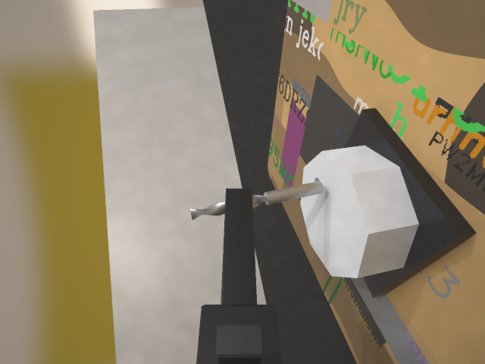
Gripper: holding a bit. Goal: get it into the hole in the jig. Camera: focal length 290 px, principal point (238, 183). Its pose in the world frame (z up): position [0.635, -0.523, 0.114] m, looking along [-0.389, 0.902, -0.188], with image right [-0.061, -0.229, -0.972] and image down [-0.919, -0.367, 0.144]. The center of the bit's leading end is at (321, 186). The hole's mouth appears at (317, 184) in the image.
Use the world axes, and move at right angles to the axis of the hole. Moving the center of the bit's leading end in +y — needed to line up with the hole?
Yes
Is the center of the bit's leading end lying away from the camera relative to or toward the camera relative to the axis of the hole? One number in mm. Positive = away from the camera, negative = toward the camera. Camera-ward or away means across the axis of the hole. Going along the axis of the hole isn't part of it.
-13.8
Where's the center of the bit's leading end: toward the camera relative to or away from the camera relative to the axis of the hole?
Toward
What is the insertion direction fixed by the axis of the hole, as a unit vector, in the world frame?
[0.00, 0.00, -1.00]
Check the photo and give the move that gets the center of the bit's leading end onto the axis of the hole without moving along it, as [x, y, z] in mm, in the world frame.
[-4.6, 13.2, 0.0]
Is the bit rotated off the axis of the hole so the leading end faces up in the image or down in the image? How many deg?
Up, 3°
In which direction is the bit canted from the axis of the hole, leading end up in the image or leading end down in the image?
Up
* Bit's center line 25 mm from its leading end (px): (278, 195)
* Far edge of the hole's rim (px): (314, 185)
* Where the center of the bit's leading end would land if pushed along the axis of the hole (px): (328, 185)
